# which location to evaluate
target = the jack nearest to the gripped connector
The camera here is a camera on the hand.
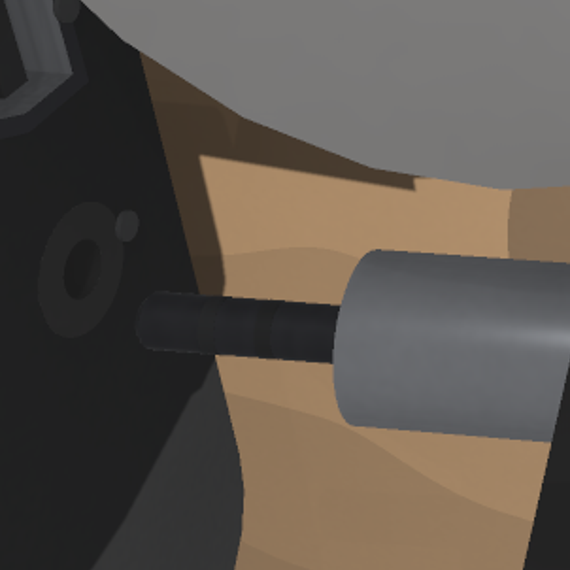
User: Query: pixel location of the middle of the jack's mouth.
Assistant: (82, 269)
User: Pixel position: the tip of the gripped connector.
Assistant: (145, 319)
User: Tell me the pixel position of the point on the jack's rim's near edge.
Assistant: (63, 266)
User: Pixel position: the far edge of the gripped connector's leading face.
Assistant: (156, 320)
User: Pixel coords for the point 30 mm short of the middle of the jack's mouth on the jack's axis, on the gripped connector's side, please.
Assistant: (546, 320)
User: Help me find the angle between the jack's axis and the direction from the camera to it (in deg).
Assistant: 57 degrees
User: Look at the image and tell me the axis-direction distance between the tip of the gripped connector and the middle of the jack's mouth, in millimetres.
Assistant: 5.3 mm
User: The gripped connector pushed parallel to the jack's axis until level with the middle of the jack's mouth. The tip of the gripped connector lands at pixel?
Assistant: (66, 310)
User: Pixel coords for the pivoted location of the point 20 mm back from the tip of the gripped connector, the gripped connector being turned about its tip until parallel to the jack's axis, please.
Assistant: (459, 355)
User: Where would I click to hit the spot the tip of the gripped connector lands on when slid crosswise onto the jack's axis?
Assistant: (160, 277)
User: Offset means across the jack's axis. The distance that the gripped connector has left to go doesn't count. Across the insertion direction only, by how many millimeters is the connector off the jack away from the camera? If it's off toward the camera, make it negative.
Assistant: -0.8 mm
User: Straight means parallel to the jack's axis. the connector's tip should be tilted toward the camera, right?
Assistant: no
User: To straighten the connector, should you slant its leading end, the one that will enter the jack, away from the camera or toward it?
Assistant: away
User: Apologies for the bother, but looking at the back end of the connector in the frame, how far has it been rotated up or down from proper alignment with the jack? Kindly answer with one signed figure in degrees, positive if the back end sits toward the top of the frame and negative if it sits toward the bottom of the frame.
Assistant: +2°
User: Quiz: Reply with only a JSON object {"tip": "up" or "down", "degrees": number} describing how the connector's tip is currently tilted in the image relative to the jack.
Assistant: {"tip": "down", "degrees": 2}
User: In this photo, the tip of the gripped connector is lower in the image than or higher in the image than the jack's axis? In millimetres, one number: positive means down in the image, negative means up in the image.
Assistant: 2.6
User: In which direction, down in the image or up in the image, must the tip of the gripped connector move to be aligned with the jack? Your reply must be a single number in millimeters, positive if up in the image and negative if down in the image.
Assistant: 2.6
